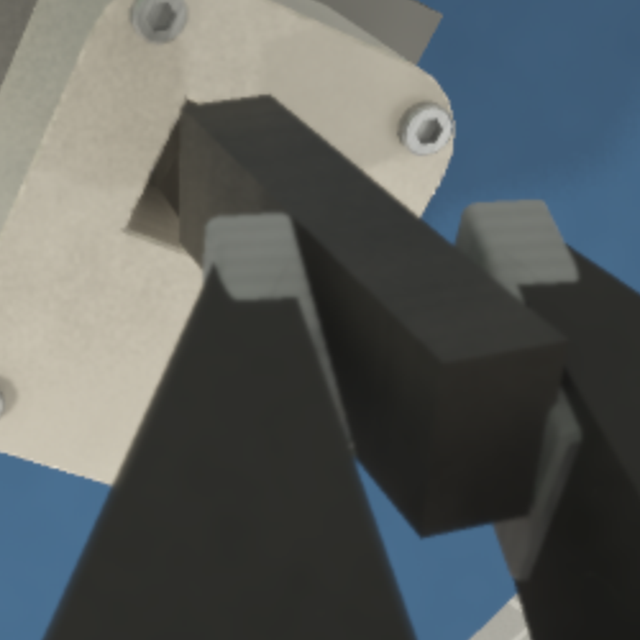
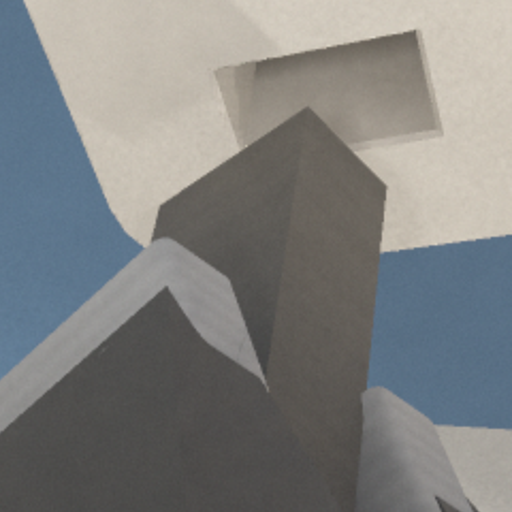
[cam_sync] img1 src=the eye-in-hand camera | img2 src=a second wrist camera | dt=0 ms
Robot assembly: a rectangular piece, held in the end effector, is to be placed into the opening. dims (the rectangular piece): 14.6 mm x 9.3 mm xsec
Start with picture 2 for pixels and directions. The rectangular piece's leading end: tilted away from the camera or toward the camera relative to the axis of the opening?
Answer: away
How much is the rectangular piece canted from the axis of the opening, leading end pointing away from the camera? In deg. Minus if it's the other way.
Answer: 6.5
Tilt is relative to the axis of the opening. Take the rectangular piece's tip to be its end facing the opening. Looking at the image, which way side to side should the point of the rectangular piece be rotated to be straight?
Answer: Left
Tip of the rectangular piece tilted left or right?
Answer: Right
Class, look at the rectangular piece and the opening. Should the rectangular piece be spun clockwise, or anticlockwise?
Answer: clockwise
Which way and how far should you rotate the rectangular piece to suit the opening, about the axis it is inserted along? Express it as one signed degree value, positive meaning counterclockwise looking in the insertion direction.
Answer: -27.1°
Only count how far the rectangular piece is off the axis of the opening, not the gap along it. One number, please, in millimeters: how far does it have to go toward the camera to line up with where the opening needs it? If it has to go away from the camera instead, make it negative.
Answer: +2.4 mm
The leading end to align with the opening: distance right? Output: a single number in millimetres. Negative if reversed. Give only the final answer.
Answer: 3.4
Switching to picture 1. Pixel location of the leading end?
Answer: x=223, y=169
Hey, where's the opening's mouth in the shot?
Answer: x=197, y=182
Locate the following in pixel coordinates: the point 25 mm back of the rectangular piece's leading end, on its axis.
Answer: x=330, y=278
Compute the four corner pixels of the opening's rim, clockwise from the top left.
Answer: x=188, y=100, x=270, y=133, x=206, y=259, x=126, y=229
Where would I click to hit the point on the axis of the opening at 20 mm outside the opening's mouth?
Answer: x=250, y=253
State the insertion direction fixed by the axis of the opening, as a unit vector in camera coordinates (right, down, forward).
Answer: [-0.15, -0.46, 0.88]
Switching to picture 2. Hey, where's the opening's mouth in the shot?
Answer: x=324, y=103
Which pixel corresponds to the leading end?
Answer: x=270, y=195
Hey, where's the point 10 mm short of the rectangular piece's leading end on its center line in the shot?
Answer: x=256, y=278
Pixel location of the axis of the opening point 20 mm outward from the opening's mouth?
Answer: x=307, y=288
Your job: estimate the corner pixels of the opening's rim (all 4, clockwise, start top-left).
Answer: x=212, y=73, x=415, y=34, x=437, y=133, x=243, y=165
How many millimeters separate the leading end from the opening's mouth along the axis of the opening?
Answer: 8.1 mm
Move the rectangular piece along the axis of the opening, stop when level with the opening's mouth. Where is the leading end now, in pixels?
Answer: x=278, y=125
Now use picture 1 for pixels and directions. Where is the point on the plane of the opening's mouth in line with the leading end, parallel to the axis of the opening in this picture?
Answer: x=202, y=144
